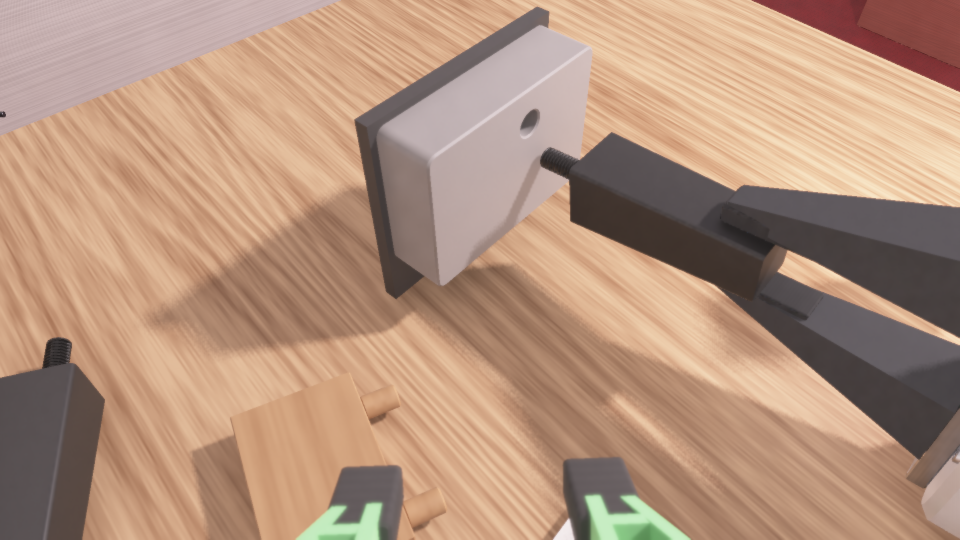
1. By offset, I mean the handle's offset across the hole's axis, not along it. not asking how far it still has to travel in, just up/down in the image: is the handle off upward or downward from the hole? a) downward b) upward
a
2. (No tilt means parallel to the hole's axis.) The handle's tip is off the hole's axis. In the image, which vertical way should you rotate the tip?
Up
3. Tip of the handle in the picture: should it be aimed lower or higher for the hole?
higher
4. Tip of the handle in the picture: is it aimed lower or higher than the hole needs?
lower
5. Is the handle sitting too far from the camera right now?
Yes
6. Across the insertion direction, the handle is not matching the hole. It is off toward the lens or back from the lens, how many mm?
Back from the lens, 17.6 mm.
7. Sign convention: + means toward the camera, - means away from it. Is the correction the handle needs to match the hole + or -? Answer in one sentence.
The correction is +.
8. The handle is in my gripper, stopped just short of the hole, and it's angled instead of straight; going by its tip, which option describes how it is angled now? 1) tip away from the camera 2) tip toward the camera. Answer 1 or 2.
1
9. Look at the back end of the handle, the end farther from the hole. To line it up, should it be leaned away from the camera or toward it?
Away
